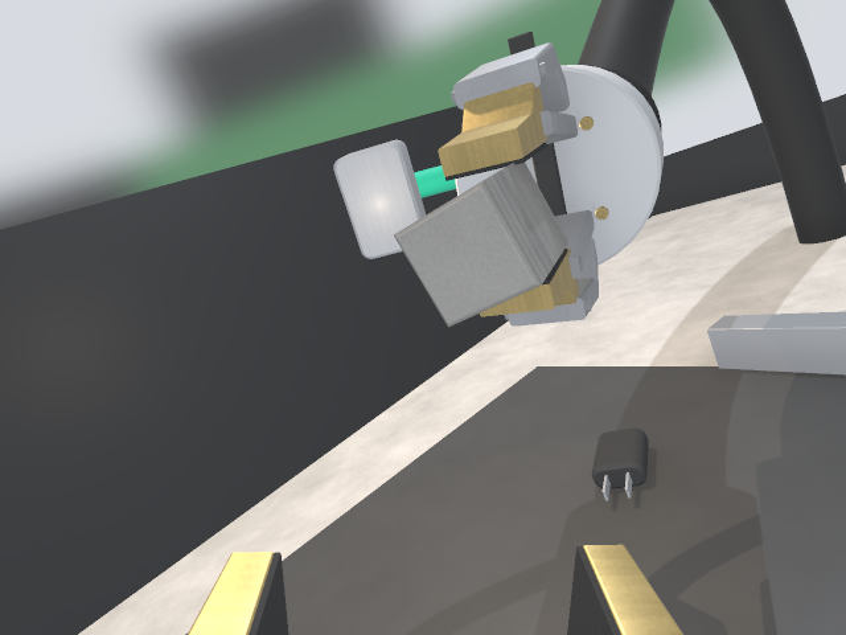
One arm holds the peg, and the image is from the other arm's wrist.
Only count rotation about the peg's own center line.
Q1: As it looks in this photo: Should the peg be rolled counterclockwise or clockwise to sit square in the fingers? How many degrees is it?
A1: Clockwise, 17°
